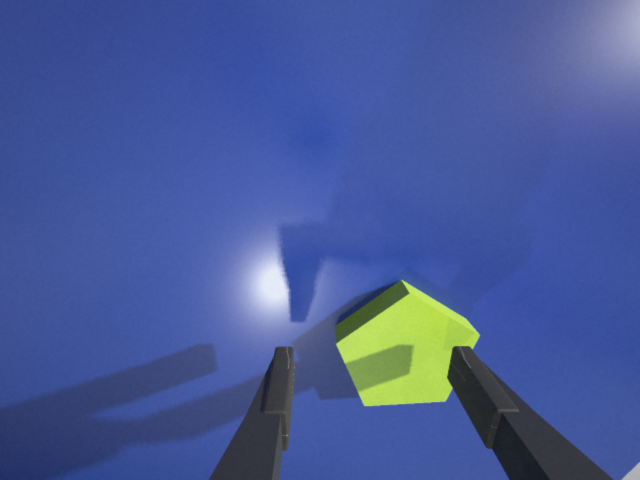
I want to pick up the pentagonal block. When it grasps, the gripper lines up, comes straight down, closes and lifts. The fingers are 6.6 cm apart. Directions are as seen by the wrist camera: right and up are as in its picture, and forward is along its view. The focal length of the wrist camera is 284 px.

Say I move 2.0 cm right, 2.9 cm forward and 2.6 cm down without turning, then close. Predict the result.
It's held firmly, and lifts cleanly.
